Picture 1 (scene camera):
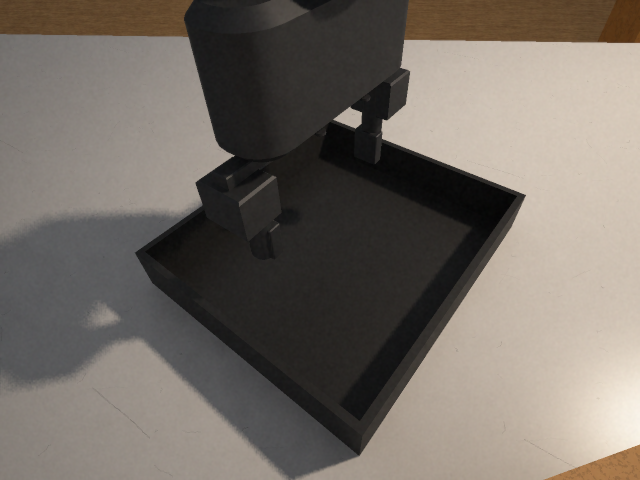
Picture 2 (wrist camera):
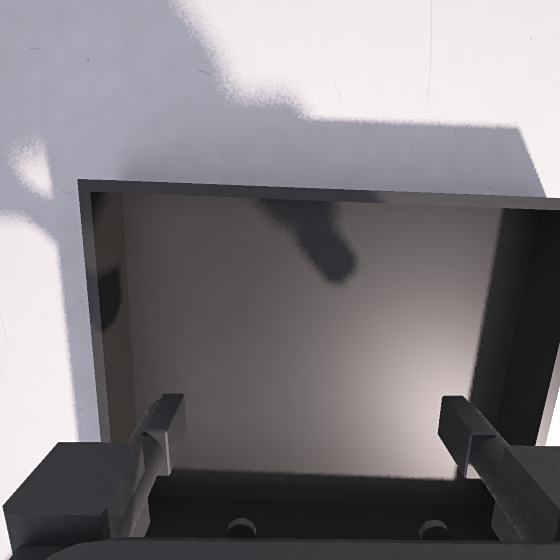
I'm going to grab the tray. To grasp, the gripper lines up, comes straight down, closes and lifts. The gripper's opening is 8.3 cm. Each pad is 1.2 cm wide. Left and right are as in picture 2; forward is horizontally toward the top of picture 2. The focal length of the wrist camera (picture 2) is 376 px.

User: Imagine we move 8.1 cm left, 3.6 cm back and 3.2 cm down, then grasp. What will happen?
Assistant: It's held firmly, and lifts cleanly.

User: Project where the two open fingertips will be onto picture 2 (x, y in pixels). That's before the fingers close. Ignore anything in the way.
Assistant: [23, 442] and [213, 444]

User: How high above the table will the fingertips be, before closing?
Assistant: 1.8 cm

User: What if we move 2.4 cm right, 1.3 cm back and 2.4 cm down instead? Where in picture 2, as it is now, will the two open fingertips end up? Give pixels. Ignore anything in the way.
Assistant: [263, 406] and [472, 407]

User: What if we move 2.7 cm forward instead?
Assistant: [180, 337] and [447, 338]

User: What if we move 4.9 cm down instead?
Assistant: [213, 349] and [395, 350]

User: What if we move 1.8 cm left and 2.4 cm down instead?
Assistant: [154, 377] and [367, 378]

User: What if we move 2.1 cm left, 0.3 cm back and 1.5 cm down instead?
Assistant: [140, 395] and [365, 397]

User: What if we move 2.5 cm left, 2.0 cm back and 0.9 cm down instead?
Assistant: [126, 446] and [354, 448]

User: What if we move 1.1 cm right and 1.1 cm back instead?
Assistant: [219, 443] and [467, 445]
